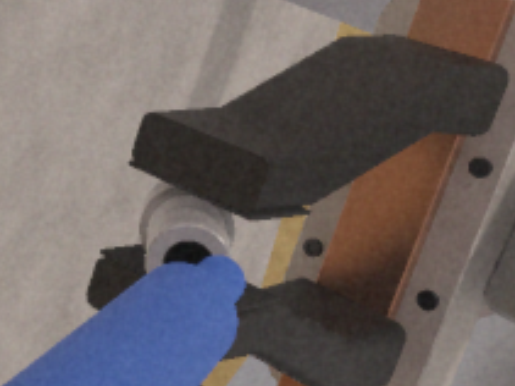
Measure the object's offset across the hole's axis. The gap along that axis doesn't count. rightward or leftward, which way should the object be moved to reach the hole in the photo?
leftward

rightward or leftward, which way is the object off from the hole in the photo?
rightward

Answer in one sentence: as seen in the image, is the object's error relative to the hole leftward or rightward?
Its error is rightward.

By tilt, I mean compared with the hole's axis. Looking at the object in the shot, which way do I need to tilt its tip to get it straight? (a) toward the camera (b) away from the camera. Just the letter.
a

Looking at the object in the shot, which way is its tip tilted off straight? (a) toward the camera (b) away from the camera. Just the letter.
b

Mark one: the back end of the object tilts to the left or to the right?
left

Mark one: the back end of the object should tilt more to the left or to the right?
right
